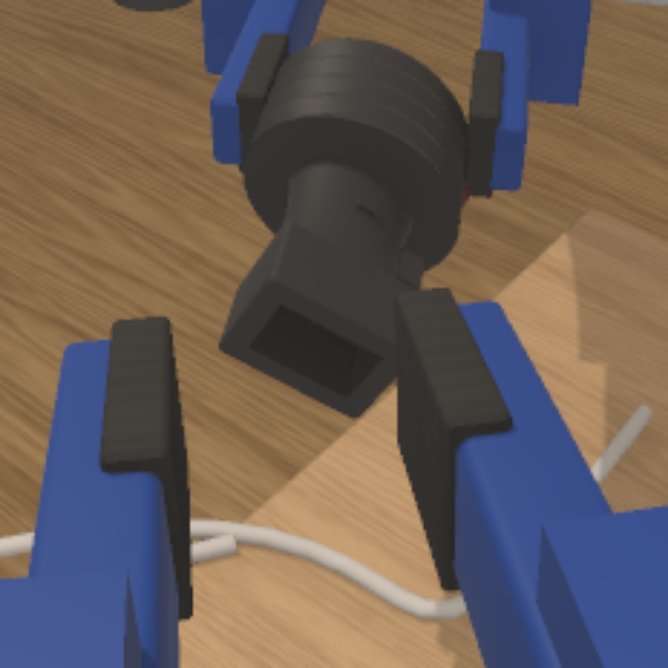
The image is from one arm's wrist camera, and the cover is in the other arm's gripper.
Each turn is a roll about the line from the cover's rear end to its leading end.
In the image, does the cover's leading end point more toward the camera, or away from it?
Toward

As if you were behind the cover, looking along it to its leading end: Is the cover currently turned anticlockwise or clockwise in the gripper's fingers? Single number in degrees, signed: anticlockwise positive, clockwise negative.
29

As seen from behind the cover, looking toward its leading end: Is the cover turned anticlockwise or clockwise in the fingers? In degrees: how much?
Anticlockwise, 29°

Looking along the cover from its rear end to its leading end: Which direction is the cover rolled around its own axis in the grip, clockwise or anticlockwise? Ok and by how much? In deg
Anticlockwise, 29°

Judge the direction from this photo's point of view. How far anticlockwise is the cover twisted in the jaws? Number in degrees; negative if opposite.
-29
